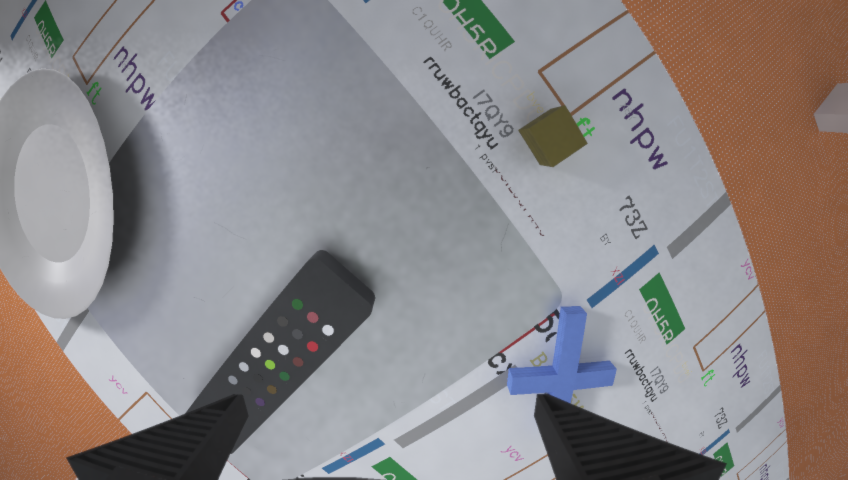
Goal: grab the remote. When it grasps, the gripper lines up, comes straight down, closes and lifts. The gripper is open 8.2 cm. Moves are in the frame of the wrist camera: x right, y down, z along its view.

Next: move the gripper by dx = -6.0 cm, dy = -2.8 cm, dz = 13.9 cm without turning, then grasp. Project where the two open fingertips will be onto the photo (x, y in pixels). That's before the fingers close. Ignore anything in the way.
(249, 271) and (375, 269)

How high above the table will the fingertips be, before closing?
0.3 cm

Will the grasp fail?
Yes
